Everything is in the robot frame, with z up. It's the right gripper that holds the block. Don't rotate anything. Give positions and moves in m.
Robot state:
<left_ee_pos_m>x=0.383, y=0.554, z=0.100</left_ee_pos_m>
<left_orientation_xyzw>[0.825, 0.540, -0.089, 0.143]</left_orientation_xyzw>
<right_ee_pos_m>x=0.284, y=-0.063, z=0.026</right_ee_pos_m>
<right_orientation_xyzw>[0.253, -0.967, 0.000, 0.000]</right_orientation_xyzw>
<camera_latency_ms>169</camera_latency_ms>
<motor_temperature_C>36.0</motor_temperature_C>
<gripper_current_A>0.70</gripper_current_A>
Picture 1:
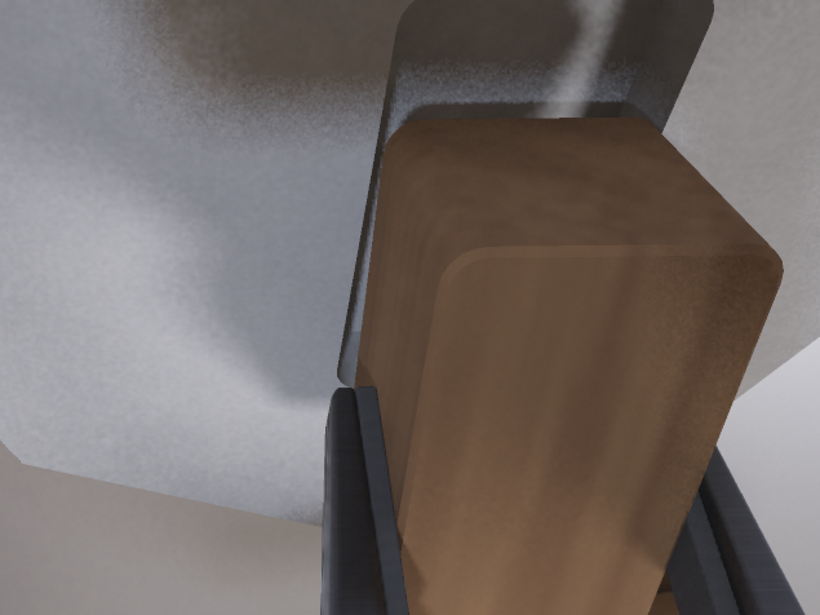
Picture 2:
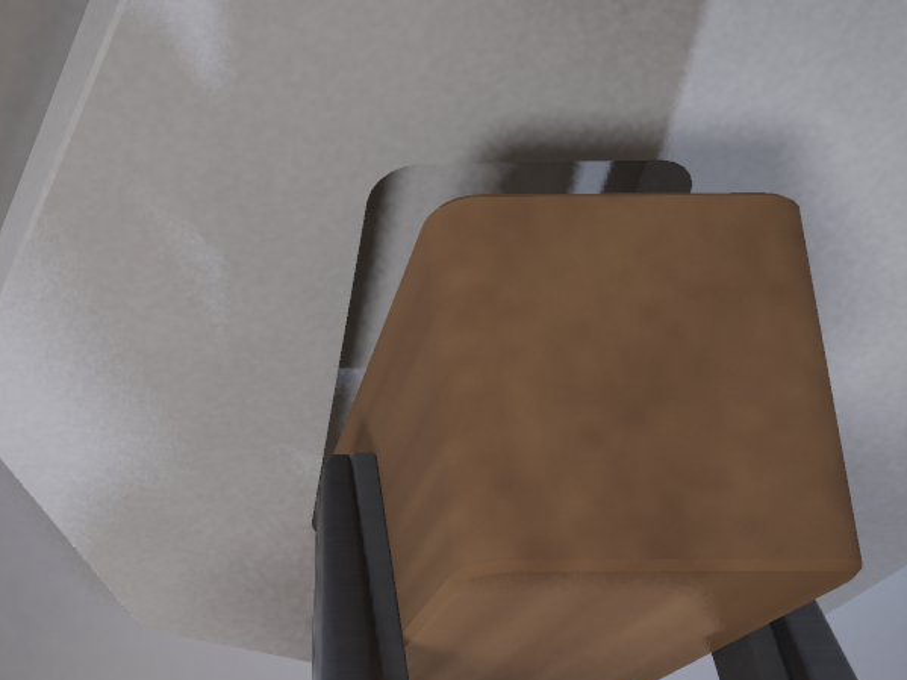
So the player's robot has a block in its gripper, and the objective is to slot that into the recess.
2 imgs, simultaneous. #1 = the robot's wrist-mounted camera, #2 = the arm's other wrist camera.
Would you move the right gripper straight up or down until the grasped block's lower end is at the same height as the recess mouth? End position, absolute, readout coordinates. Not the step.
x=0.284, y=-0.063, z=0.019
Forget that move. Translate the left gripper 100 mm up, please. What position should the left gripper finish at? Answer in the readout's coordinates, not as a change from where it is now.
x=0.383, y=0.554, z=0.200
